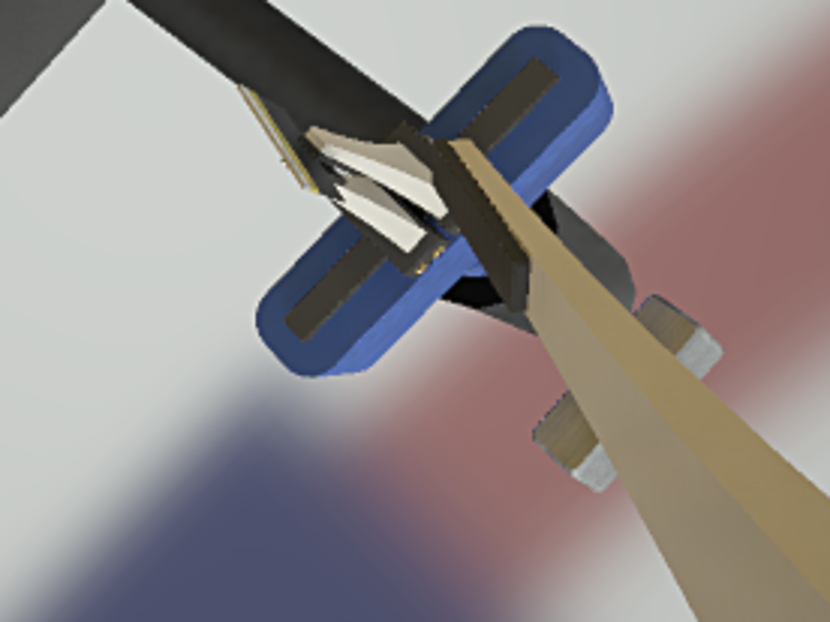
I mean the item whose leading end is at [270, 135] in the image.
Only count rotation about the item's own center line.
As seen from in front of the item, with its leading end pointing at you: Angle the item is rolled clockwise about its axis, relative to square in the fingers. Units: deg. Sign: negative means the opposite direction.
+11.4

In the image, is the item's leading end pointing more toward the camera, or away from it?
toward

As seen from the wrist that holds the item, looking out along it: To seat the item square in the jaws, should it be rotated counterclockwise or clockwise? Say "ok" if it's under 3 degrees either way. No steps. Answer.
clockwise

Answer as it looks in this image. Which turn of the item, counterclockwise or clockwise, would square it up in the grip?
counterclockwise
